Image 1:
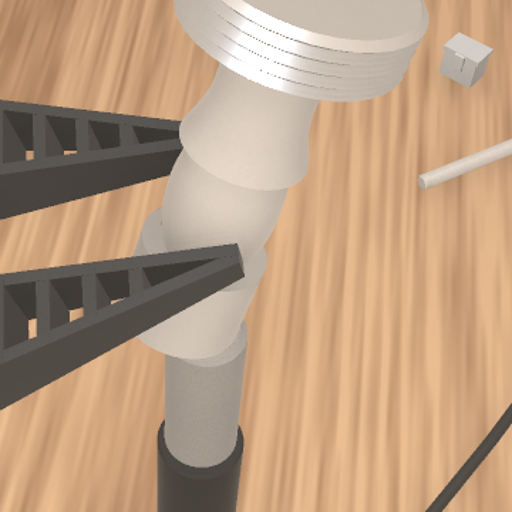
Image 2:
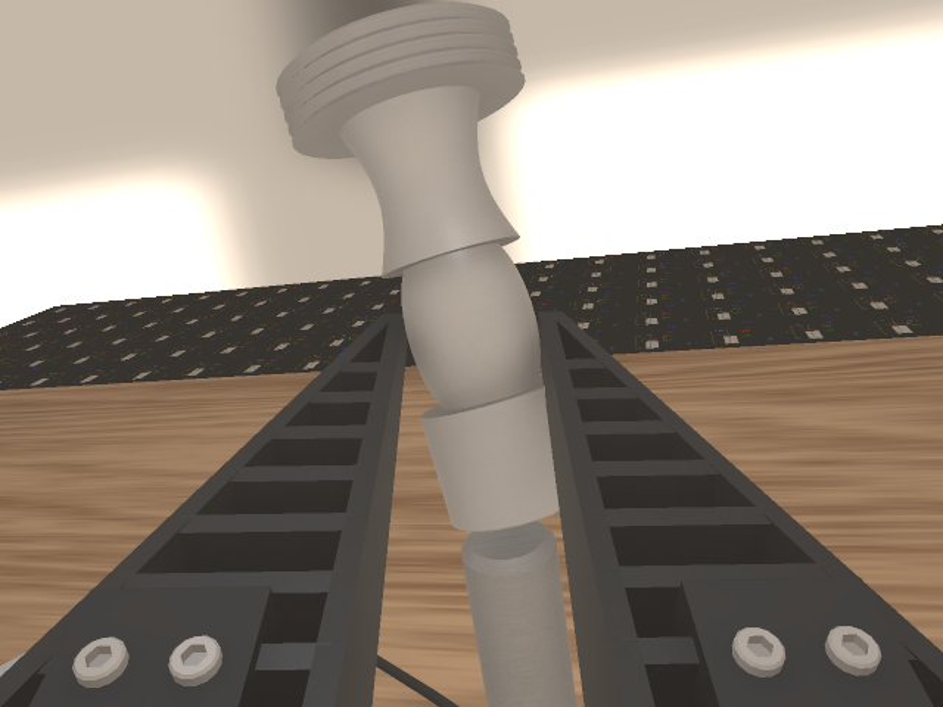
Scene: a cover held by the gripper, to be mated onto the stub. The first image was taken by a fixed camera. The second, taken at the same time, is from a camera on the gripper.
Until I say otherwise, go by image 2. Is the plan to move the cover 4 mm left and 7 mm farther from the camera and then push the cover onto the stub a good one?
Not yet. Swing the cover's rear end 8° right and 16° closer to the camera, pivoting on its leading end. Then make that move, and push it straight on.
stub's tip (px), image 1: (206, 327)
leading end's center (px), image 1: (177, 314)
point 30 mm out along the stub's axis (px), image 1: (211, 241)
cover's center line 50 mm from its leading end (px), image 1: (252, 126)
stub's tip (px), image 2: (506, 536)
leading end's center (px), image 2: (522, 503)
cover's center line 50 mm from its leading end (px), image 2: (443, 232)
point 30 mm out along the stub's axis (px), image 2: (485, 393)
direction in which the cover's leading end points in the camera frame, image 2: [0.28, 0.96, 0.05]
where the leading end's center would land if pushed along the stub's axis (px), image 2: (530, 555)
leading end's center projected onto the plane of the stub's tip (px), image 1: (177, 343)
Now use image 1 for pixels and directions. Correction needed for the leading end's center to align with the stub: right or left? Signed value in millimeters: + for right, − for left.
6
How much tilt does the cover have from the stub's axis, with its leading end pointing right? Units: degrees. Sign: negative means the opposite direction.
-15
